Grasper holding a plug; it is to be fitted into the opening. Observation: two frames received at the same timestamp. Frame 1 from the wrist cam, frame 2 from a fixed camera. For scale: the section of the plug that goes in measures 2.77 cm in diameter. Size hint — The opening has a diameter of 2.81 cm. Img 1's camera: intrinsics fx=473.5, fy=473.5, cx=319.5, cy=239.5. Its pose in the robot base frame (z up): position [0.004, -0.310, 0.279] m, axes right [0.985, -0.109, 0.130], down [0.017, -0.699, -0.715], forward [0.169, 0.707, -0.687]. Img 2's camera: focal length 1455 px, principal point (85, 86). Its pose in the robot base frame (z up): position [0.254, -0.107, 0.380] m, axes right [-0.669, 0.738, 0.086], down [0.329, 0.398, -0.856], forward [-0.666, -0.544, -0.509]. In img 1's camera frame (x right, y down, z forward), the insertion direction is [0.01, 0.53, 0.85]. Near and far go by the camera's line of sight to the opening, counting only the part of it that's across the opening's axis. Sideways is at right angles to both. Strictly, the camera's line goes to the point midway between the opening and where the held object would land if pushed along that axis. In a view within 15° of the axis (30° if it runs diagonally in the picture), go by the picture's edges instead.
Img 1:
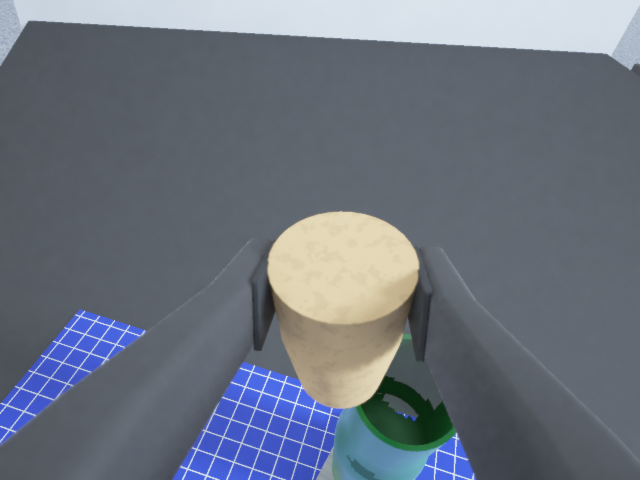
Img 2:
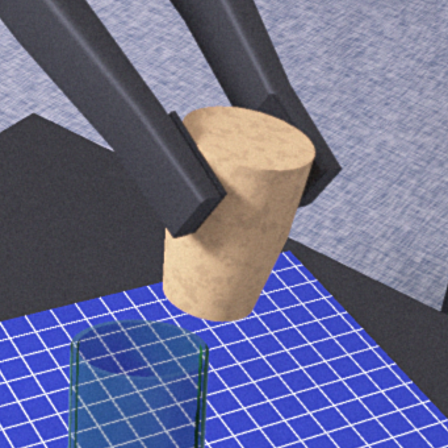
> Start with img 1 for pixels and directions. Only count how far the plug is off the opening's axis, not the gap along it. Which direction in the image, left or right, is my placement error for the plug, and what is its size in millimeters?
Left, 19 mm

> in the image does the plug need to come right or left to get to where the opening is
right

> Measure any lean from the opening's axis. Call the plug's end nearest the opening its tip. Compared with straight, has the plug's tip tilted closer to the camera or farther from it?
Closer to the camera.

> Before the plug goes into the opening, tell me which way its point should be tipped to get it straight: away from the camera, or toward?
Away

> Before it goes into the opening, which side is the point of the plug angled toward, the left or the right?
It's angled toward the right.
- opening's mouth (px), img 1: (409, 389)
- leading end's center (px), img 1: (339, 368)
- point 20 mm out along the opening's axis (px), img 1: (423, 366)
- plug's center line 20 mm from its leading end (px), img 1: (341, 323)
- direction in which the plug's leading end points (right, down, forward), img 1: [0.02, 0.71, 0.71]
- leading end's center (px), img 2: (208, 294)
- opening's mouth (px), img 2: (139, 348)
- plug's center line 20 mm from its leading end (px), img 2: (227, 219)
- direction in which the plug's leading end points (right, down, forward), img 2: [-0.18, 0.90, 0.40]
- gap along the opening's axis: 0.009 m
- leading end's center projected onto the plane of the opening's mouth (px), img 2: (206, 329)
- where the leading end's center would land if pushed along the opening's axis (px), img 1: (339, 378)
